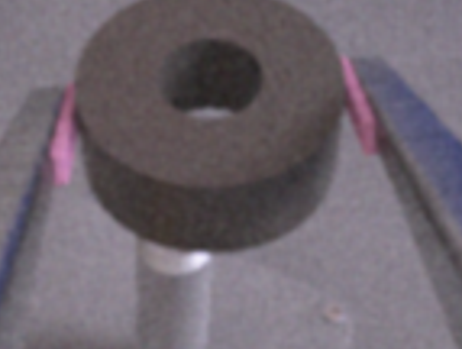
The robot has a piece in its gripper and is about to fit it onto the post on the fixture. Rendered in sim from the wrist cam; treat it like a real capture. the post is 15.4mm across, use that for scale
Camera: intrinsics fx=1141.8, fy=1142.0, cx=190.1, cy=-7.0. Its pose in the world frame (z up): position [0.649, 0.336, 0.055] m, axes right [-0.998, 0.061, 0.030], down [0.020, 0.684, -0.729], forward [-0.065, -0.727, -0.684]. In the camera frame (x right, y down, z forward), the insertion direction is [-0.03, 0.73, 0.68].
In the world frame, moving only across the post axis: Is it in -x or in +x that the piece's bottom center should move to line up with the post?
+x
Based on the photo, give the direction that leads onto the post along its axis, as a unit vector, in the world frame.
[0.00, 0.00, -1.00]
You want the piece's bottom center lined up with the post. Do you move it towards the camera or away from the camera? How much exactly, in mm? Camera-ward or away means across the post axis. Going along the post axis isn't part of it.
1.6 mm away
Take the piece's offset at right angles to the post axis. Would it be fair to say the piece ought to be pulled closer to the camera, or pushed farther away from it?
pushed
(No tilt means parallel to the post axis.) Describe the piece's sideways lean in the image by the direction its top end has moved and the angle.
Left, 2°
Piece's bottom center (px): [209, 147]
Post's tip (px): [174, 234]
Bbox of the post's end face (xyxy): [145, 210, 203, 259]
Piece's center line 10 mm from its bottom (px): [209, 109]
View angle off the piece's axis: 39°
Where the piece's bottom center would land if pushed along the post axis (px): [203, 242]
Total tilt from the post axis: 2°
